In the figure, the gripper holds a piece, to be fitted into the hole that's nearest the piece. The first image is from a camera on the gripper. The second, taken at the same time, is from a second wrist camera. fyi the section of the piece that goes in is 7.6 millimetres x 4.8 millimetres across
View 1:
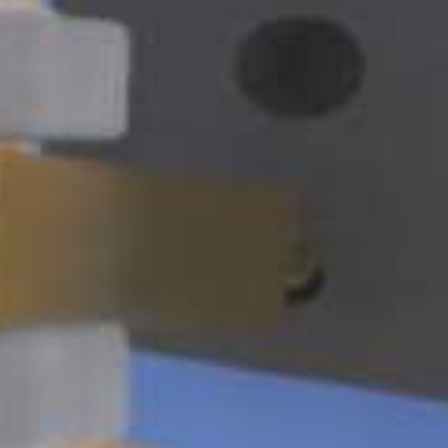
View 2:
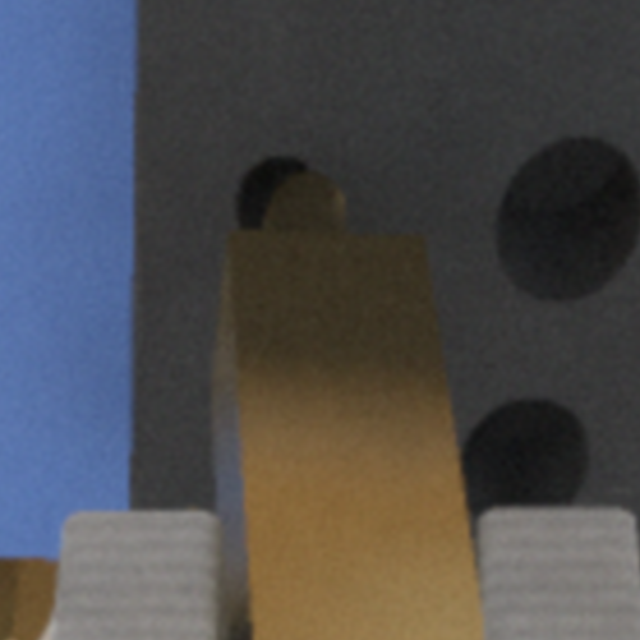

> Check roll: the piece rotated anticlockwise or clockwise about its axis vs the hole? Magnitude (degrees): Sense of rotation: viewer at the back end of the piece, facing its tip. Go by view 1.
2 deg clockwise
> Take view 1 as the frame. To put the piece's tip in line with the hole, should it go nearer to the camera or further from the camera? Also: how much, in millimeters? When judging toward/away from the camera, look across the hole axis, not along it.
0.5 mm further
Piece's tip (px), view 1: (285, 256)
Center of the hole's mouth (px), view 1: (284, 274)
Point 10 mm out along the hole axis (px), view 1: (209, 278)
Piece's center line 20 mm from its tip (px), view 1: (128, 242)
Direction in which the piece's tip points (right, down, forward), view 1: [0.42, 0.10, 0.90]
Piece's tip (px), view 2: (304, 216)
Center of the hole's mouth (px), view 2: (280, 207)
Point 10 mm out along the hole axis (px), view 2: (276, 325)
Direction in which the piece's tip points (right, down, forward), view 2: [-0.08, -0.69, 0.72]
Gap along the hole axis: 0.3 mm
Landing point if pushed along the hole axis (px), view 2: (304, 212)
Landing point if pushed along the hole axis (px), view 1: (288, 256)
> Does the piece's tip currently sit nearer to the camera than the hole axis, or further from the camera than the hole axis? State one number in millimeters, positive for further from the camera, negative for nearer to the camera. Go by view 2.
0.4
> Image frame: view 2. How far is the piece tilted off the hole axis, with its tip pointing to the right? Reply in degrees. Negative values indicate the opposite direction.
-4
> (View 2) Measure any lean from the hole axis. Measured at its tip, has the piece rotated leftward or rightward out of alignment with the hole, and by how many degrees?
Leftward, 4°
